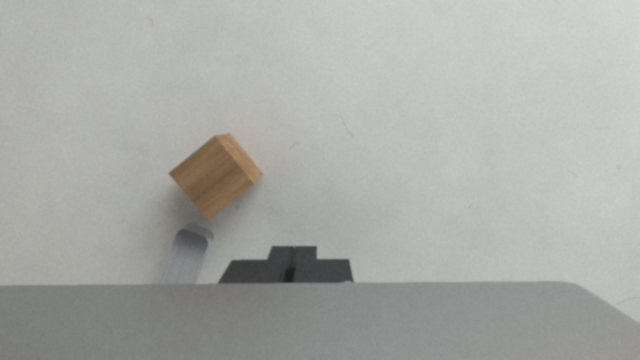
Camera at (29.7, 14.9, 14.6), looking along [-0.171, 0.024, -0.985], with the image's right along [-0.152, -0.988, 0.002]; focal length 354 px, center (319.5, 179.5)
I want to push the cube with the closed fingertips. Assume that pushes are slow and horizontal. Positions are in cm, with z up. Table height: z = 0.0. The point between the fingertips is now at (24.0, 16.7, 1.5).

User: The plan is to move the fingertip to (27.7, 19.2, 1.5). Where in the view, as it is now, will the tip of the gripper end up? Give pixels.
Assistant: (214, 187)

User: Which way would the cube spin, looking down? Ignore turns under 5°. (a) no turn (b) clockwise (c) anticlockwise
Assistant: b

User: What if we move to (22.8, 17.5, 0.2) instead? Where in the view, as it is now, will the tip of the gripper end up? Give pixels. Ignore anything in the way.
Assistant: (283, 285)
